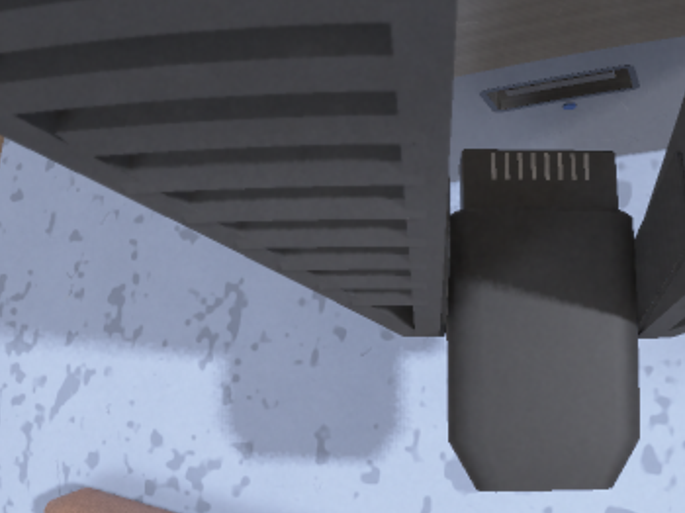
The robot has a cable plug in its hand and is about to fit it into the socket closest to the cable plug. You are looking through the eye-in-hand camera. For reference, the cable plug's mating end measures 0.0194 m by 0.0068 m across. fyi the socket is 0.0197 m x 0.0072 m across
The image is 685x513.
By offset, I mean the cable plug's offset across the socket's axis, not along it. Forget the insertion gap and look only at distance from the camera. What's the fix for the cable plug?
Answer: Move it away from the camera.

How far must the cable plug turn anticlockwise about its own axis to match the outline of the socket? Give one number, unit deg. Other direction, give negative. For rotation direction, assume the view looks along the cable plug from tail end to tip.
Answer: +20.0

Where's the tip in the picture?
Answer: (535, 157)

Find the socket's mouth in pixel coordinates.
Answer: (560, 89)

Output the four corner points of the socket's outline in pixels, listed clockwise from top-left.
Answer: (485, 92), (627, 67), (633, 87), (499, 110)

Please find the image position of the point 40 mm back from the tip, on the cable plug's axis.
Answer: (544, 474)

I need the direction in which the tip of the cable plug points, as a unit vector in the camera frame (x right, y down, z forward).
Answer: [-0.01, -1.00, 0.04]

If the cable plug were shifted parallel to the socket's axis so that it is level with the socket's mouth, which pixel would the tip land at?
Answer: (525, 73)

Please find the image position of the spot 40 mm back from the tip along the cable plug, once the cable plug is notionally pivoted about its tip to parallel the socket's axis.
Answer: (567, 473)
